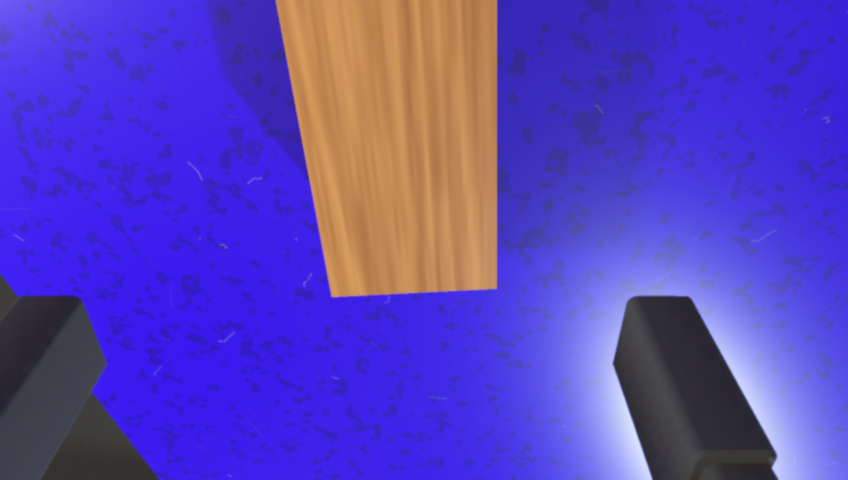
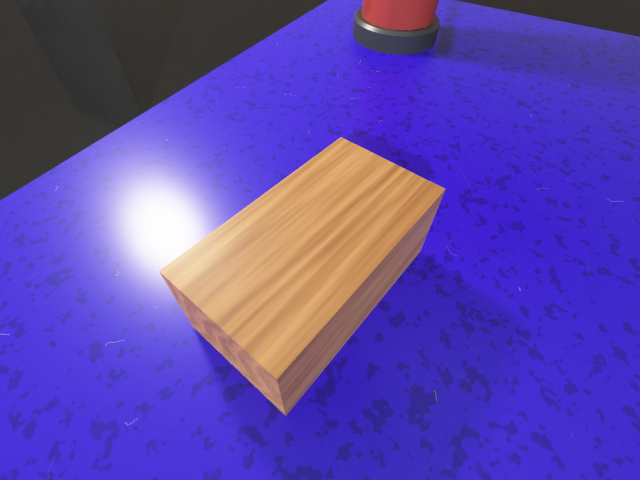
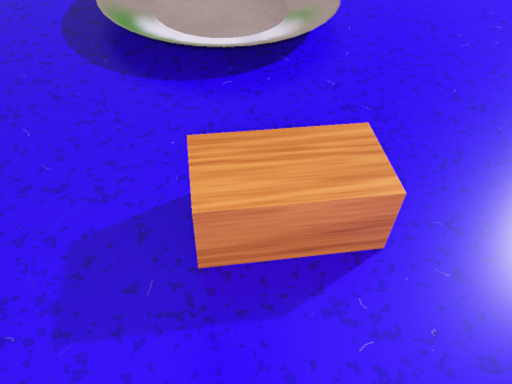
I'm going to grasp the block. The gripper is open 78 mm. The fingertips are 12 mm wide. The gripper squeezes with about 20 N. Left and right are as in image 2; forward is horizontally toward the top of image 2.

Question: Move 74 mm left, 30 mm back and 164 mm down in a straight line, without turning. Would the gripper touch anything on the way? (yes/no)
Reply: yes
